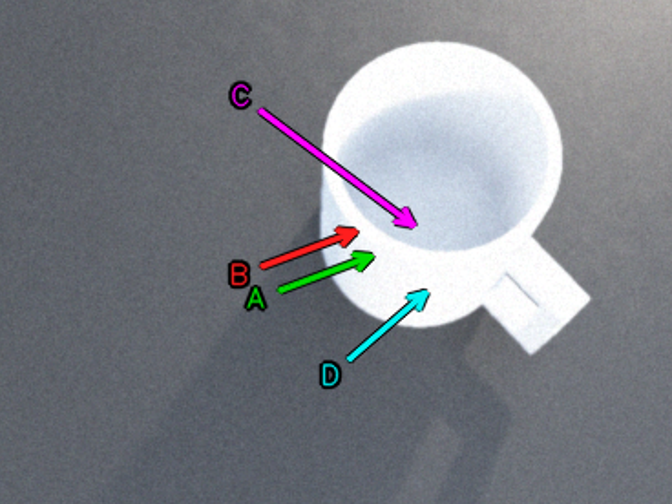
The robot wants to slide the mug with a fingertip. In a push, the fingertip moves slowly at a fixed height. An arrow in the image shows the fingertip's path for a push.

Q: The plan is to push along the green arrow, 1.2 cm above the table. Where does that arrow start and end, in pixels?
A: From [280, 290] to [370, 256]

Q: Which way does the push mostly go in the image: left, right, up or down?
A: right

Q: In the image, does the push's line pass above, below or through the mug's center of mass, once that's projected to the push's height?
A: Through it

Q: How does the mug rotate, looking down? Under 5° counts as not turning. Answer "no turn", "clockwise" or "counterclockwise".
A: no turn
